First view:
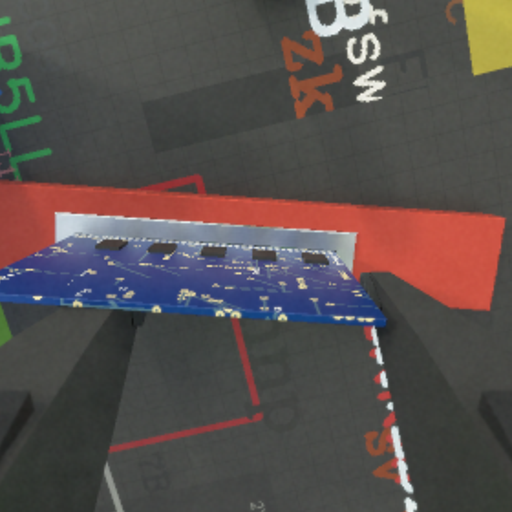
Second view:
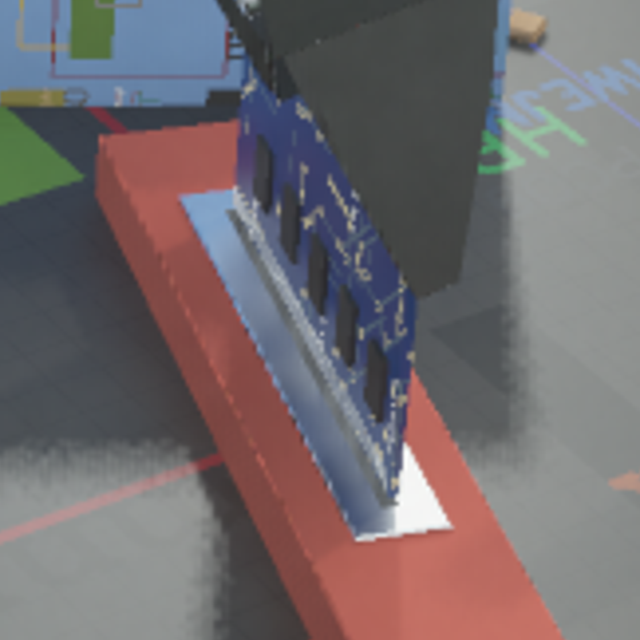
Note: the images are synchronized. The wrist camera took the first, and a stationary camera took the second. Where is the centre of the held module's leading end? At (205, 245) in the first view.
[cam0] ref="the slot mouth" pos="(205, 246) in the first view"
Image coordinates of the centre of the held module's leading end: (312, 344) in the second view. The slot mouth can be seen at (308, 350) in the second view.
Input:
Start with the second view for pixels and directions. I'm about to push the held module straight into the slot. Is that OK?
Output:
No. Move the held module 0.5 mm left. Then push it straight in.

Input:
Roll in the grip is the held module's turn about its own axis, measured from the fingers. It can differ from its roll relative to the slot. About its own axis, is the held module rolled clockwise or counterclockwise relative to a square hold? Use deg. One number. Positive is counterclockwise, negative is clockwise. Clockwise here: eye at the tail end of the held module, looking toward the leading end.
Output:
-4
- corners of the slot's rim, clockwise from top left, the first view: (75, 233), (334, 250), (333, 259), (75, 242)
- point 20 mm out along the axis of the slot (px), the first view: (198, 259)
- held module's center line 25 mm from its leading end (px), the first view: (196, 262)
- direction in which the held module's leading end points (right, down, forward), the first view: [0.00, -0.23, 0.97]
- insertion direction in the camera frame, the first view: [0.00, -0.23, 0.97]
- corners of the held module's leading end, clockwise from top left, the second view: (236, 211), (246, 209), (395, 490), (385, 491)
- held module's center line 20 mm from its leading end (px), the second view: (321, 233)
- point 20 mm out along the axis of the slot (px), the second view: (317, 240)
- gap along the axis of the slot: 1.2 mm
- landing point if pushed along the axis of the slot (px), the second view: (311, 350)
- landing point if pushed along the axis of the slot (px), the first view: (205, 244)
